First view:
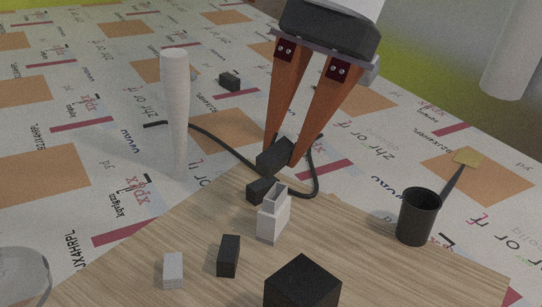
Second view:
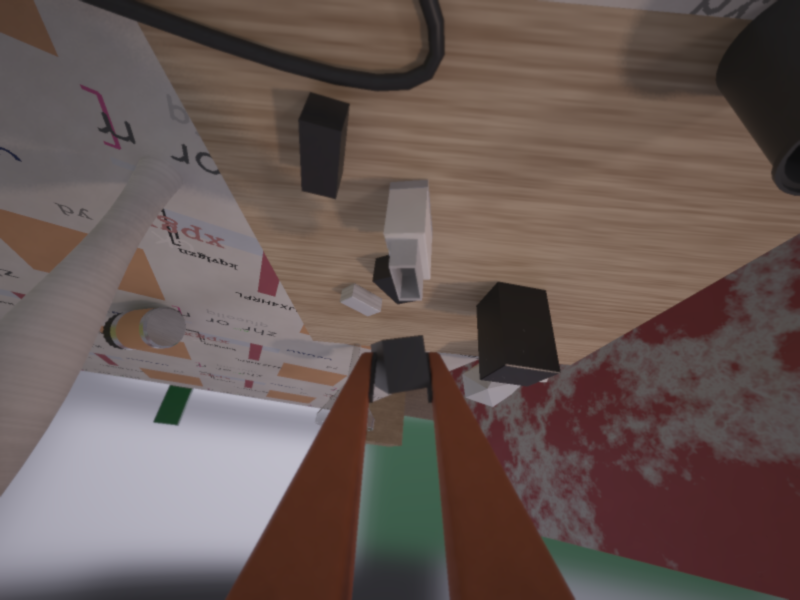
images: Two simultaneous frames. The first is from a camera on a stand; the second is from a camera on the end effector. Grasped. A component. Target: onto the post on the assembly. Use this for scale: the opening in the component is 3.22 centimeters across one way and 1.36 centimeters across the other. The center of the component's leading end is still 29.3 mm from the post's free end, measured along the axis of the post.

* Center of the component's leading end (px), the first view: (275, 163)
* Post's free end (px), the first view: (275, 191)
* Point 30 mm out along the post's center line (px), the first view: (277, 165)
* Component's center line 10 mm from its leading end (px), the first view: (276, 157)
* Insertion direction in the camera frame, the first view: [-0.06, 0.84, 0.55]
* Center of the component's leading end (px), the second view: (393, 340)
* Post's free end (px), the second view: (406, 284)
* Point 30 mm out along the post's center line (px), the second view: (401, 343)
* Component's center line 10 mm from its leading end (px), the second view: (396, 363)
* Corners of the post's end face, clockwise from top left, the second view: (388, 265), (415, 265), (422, 300), (399, 300)
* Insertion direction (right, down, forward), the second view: [0.08, -0.87, 0.49]
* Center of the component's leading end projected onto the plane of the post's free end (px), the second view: (399, 282)
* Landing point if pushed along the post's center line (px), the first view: (273, 189)
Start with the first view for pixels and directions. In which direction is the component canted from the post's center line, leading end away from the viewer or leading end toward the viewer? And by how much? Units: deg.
23 deg away
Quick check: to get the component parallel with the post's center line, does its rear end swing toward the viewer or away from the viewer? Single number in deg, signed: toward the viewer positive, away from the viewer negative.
-23
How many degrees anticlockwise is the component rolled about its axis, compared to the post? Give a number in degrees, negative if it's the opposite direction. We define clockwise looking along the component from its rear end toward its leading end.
-21
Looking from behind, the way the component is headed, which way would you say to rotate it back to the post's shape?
Counterclockwise.
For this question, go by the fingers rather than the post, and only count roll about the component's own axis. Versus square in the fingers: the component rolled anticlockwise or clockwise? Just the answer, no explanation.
Clockwise
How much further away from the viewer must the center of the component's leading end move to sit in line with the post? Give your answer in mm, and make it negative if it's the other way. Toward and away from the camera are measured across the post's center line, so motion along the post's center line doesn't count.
-3.1
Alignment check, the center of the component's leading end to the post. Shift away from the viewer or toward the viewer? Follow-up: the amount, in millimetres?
3.1 mm toward
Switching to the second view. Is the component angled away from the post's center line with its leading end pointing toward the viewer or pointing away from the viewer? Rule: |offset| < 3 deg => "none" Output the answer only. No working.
Toward
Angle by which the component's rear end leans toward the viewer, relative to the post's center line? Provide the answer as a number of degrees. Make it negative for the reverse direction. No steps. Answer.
-20
